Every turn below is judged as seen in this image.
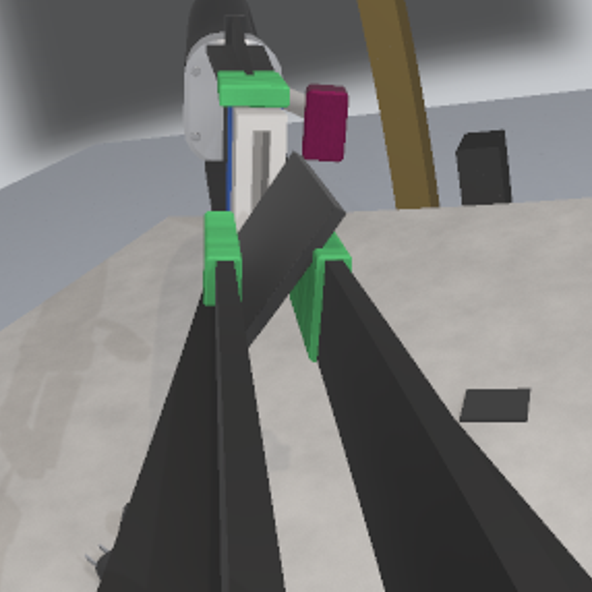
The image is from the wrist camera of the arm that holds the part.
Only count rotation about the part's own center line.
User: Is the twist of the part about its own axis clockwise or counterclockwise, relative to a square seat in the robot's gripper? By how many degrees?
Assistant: Clockwise, 32°
